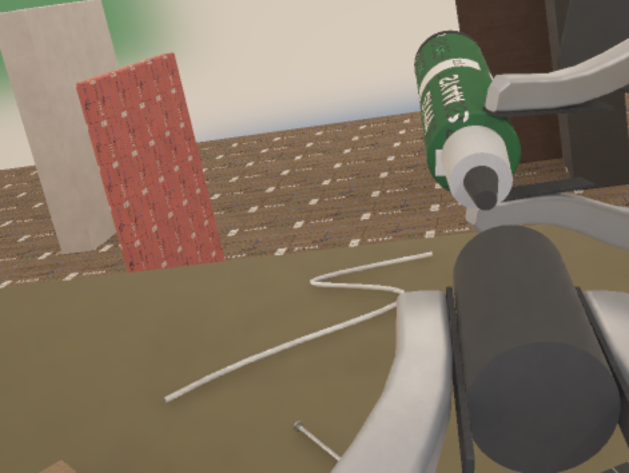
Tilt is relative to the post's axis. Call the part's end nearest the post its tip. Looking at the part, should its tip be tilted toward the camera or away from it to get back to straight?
toward
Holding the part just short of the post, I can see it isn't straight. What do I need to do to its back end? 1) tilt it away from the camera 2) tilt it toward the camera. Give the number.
1
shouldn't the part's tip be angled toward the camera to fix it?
yes
